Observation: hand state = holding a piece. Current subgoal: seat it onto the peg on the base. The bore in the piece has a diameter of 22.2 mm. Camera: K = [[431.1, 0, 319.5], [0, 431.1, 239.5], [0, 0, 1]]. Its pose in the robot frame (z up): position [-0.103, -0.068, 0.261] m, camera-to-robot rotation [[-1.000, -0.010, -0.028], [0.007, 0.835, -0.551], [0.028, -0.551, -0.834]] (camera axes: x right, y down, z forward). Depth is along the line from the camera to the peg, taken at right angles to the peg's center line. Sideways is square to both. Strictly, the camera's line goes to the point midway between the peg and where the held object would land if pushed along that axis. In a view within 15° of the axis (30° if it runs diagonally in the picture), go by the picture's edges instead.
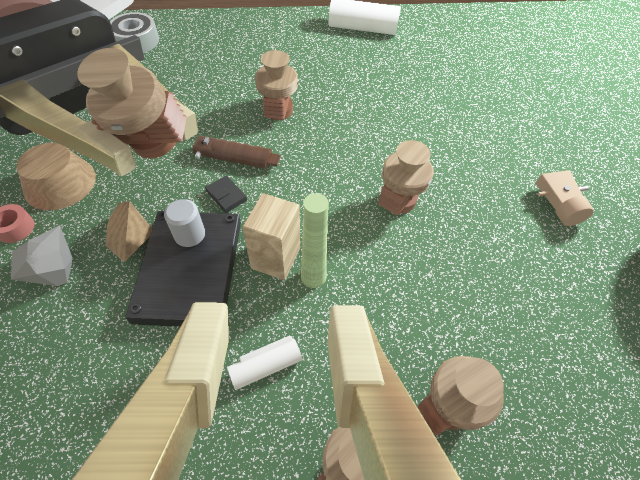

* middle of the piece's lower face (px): (155, 139)
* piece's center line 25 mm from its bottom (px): (133, 108)
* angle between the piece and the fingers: 91°
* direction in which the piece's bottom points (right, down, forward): [0.10, 0.40, 0.91]
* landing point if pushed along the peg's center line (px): (177, 196)
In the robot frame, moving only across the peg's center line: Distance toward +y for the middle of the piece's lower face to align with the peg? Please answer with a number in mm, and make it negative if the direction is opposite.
10.9
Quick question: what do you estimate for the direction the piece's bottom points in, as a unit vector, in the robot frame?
[-0.13, -0.17, -0.98]
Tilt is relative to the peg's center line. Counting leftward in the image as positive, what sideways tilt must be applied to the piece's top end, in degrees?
-11°
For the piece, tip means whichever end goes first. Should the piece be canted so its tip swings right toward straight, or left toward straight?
Left
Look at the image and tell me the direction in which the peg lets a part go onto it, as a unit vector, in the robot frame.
[0.00, 0.00, -1.00]
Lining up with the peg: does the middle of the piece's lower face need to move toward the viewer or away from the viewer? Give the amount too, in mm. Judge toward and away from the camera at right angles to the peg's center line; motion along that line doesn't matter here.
toward, 11.2 mm
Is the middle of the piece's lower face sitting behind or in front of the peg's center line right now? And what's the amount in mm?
behind, 11.2 mm
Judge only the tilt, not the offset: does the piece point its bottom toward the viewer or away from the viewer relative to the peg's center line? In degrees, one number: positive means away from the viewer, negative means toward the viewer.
6
